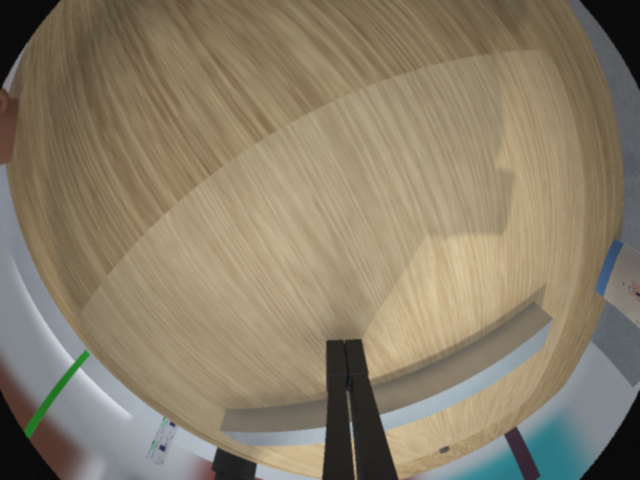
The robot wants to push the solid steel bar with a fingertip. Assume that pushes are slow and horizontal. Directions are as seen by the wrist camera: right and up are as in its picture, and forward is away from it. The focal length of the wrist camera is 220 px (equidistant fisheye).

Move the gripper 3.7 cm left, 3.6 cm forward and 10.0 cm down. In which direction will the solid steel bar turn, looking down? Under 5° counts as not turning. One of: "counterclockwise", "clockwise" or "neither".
counterclockwise

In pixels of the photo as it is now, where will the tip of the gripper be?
(284, 430)

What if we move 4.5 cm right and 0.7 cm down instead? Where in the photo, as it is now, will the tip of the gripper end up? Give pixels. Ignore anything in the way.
(433, 352)

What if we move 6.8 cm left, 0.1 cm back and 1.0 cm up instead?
(196, 320)

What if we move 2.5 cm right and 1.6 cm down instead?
(393, 373)
